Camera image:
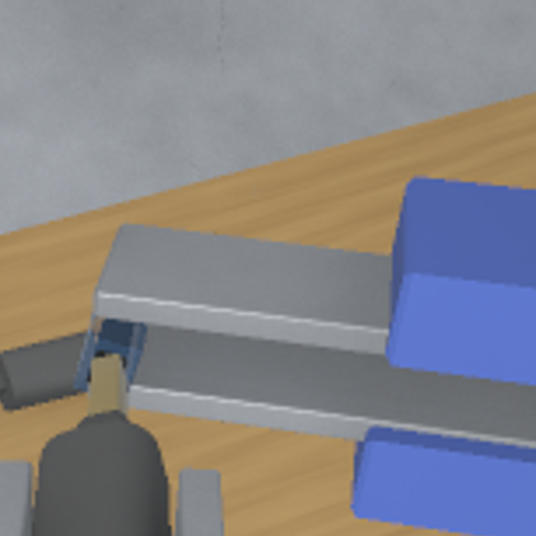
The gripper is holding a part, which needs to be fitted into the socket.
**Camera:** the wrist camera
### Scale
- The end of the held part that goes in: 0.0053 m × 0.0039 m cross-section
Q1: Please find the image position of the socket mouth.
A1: (107, 371)
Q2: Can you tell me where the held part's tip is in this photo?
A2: (110, 372)
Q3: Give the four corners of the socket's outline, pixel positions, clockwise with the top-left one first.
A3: (97, 349), (127, 359), (116, 392), (86, 383)
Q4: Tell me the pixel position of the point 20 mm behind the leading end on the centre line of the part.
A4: (106, 452)
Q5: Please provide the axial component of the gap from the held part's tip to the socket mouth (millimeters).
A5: 12.3 mm
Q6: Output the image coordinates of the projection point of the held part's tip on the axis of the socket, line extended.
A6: (96, 418)
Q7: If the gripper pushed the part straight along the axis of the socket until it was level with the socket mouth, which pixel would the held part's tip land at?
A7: (120, 325)
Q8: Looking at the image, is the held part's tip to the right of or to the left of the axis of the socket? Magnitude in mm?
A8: right, 0.4 mm
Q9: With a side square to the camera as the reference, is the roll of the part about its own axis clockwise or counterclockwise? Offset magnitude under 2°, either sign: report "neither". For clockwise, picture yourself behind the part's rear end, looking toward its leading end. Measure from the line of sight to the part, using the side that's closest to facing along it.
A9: counterclockwise
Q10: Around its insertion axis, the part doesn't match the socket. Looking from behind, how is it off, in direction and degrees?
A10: Counter-clockwise by 30°
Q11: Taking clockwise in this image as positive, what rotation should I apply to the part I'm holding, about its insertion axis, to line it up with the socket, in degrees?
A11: +30°
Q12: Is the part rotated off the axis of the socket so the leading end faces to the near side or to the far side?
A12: far side
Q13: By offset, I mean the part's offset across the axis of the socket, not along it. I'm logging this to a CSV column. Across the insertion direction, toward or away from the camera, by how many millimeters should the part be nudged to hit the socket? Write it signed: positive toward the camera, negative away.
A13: -7.9
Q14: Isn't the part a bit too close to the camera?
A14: Yes
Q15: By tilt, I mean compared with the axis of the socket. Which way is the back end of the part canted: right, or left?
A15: It's canted right.
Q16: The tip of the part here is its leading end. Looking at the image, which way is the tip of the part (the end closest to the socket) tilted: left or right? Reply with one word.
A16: left
